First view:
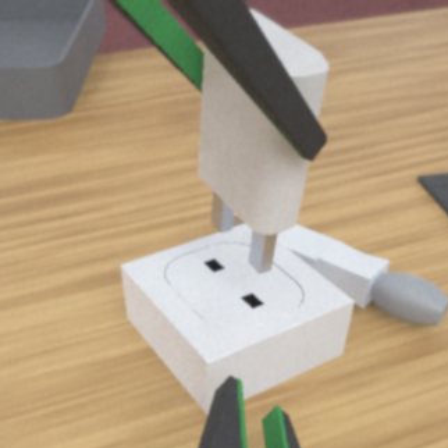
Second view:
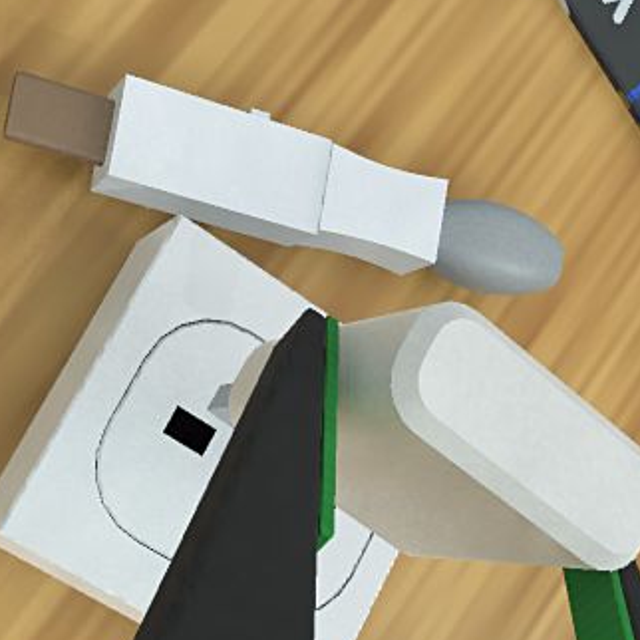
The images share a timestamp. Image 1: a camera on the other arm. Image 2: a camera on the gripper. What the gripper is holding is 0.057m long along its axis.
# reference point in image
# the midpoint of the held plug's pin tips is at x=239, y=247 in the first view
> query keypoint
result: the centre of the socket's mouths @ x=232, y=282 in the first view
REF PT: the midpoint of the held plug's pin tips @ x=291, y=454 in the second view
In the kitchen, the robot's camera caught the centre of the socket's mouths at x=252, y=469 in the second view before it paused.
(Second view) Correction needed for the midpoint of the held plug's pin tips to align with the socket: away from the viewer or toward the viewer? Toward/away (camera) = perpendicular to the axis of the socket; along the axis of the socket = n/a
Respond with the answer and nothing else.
Toward

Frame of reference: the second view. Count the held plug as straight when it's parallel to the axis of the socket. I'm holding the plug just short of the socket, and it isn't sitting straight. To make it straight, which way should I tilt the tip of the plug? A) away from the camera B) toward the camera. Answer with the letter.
A

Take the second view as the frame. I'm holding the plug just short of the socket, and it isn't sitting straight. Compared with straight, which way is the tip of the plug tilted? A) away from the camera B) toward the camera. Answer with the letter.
B

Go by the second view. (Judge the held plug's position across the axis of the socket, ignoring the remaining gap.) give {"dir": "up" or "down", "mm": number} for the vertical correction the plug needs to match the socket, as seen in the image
{"dir": "down", "mm": 1.6}

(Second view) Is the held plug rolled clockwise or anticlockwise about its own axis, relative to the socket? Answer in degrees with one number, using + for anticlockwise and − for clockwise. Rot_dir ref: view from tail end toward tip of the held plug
-2.0

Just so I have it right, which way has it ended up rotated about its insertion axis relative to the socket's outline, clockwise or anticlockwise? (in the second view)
Clockwise

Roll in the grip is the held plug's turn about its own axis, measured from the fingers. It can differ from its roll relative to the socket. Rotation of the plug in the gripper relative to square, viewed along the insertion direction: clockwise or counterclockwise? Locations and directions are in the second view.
Clockwise

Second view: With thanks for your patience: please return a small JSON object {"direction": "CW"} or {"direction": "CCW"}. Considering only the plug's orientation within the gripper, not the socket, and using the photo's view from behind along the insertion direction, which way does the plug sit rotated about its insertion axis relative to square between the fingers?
{"direction": "CW"}
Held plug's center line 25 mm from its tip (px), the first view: x=249, y=167
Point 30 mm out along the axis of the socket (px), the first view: x=235, y=191
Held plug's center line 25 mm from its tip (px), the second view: x=385, y=449
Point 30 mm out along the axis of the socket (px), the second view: x=337, y=461
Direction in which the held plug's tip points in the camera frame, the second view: [-0.50, 0.02, 0.86]
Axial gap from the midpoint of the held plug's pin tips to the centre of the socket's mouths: 12.1 mm
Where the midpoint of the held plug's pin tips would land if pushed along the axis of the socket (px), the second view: x=259, y=457
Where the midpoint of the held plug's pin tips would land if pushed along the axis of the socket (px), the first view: x=238, y=280

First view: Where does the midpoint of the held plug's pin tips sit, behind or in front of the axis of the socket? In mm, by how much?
1.1 mm behind

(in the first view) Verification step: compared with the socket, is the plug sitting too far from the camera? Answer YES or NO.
YES

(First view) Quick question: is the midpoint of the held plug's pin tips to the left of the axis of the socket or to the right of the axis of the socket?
Right

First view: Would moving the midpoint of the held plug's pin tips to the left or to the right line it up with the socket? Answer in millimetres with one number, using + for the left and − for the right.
1.8
